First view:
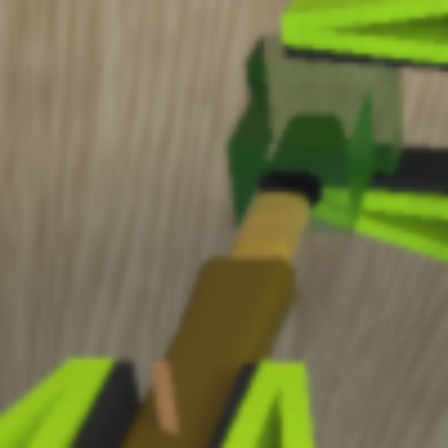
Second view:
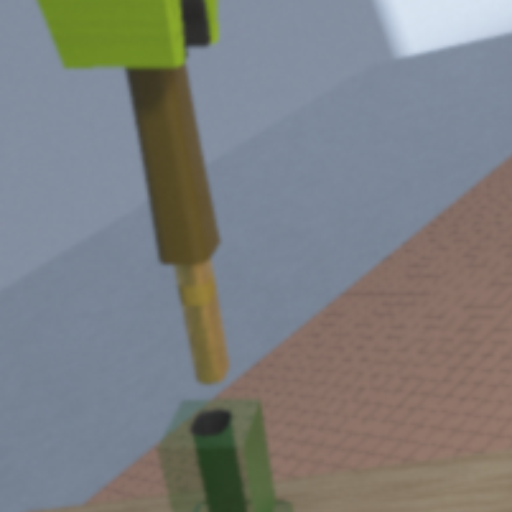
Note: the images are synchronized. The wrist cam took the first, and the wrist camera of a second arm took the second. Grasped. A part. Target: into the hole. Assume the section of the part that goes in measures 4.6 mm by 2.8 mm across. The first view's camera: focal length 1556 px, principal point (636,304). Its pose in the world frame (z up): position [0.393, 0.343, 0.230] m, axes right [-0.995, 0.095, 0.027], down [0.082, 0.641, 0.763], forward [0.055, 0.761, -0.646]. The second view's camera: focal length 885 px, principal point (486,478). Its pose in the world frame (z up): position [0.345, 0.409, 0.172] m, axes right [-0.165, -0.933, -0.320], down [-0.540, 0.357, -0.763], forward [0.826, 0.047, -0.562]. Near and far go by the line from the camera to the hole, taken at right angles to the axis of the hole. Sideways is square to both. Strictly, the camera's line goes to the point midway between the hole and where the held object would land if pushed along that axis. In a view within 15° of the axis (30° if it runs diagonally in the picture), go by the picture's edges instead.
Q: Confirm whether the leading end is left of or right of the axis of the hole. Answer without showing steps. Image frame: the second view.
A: right
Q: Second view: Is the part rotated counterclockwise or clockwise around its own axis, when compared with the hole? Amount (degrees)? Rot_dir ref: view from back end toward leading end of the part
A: 0.0°
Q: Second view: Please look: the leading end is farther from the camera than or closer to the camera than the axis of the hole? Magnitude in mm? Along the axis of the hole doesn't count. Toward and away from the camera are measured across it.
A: closer, 1.0 mm
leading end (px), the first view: (282,207)
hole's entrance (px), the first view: (290,190)
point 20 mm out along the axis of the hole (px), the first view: (238,307)
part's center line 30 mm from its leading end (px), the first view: (192,412)
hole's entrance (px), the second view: (211,422)
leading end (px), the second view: (213,374)
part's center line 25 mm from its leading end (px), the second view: (164,108)
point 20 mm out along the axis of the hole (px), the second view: (174,232)
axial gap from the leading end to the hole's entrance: 5.9 mm
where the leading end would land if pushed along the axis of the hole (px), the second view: (222,425)
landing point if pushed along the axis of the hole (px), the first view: (296,176)
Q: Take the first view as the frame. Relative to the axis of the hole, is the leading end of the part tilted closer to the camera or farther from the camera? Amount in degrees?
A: 0.0°
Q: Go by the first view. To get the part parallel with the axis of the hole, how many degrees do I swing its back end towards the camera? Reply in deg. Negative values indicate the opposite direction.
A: 0.0
